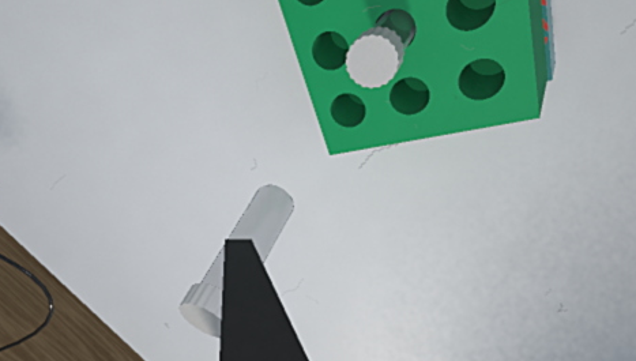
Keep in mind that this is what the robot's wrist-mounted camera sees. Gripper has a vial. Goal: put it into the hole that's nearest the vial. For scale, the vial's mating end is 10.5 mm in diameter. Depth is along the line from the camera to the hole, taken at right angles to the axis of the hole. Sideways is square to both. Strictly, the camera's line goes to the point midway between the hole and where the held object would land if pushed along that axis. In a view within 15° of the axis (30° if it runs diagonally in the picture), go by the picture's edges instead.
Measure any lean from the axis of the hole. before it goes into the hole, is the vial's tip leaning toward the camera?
yes

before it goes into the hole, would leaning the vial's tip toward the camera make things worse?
yes

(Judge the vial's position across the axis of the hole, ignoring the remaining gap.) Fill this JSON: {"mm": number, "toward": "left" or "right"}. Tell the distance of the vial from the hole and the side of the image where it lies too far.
{"mm": 2.1, "toward": "left"}

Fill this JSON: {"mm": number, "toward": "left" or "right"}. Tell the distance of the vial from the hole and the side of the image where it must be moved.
{"mm": 2.1, "toward": "right"}

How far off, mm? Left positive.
2.1 mm
